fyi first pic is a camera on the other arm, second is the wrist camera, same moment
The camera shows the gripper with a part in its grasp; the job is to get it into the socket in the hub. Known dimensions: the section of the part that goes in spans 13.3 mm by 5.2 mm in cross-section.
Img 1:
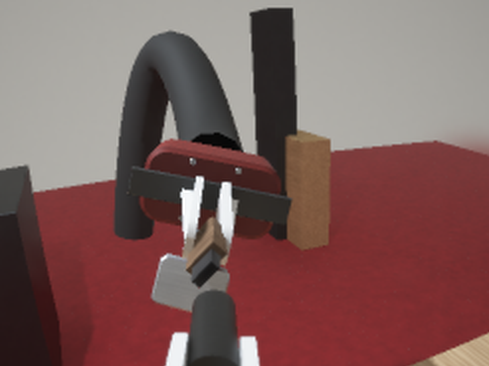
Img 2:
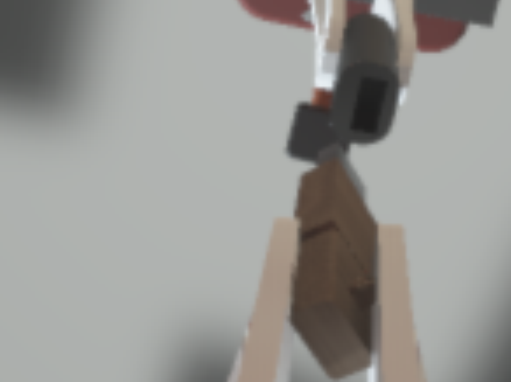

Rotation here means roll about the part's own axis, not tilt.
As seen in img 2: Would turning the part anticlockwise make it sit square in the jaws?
No
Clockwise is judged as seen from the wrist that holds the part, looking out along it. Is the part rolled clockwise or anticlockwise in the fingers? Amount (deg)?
Anticlockwise, 31°
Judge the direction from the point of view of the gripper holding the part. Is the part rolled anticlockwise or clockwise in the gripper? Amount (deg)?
Anticlockwise, 31°
